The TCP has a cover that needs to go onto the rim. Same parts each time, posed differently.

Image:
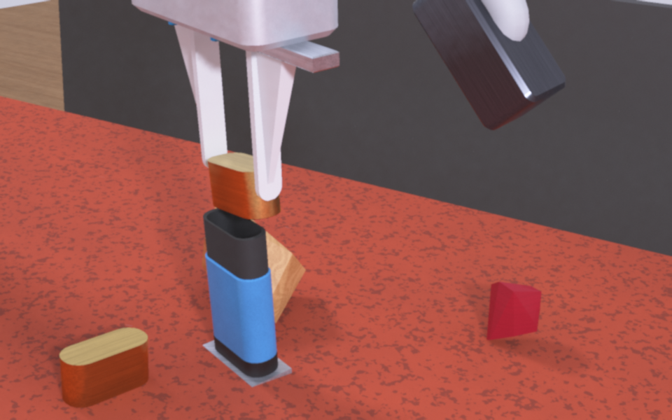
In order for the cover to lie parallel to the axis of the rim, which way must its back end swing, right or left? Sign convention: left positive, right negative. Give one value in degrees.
-1
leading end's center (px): (246, 208)
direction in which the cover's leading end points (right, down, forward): [0.08, 0.95, 0.30]
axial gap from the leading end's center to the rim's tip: 0.50 cm

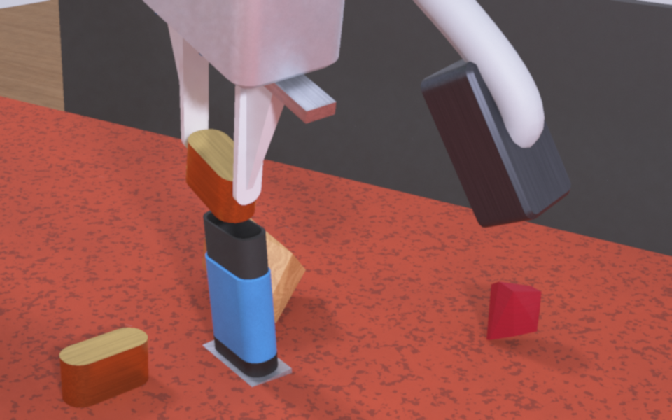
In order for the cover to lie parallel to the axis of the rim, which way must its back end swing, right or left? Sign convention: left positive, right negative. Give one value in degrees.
8
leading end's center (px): (219, 195)
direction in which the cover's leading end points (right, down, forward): [-0.14, 0.79, 0.60]
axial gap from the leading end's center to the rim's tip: 1.71 cm

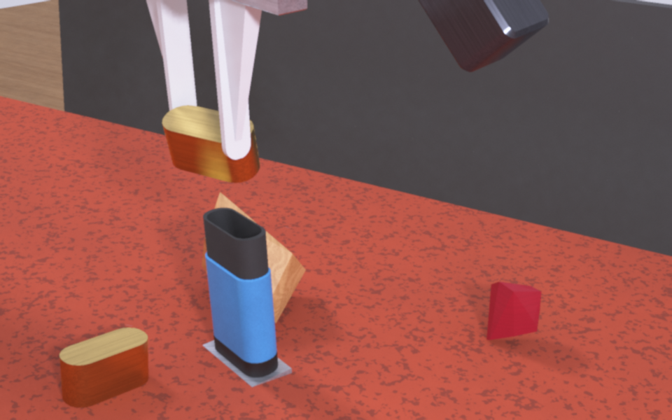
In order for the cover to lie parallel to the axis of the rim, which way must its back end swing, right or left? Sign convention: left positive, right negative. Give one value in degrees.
-5
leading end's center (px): (215, 163)
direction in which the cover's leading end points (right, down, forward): [0.08, 0.73, 0.68]
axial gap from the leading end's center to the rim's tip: 3.10 cm

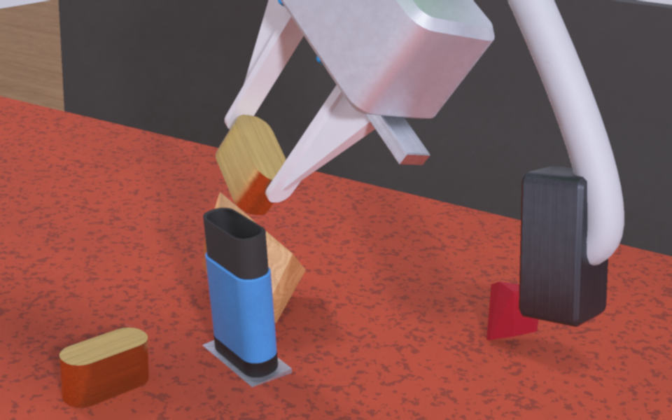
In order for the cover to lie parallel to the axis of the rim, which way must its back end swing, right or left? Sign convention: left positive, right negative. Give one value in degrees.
30
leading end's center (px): (241, 181)
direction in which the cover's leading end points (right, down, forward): [-0.50, 0.66, 0.56]
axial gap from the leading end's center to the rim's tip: 1.88 cm

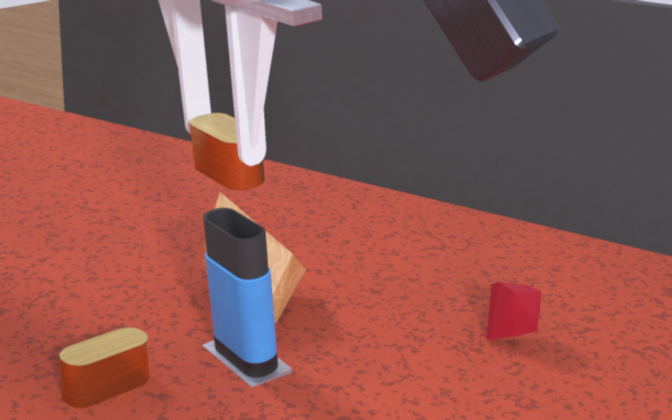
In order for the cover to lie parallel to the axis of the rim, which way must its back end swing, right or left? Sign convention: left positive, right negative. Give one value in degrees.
0
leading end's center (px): (229, 173)
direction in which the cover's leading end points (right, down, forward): [0.04, 0.90, 0.44]
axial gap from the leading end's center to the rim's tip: 2.46 cm

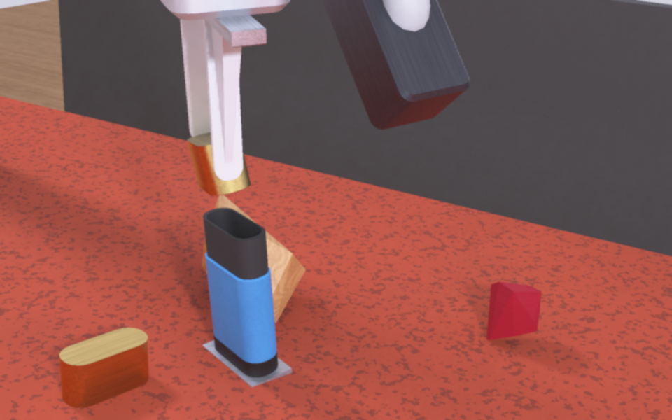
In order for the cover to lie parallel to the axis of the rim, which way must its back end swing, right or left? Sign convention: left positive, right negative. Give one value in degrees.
-8
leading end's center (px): (224, 185)
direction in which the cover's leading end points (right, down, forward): [0.21, 0.95, 0.24]
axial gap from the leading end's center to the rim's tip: 2.08 cm
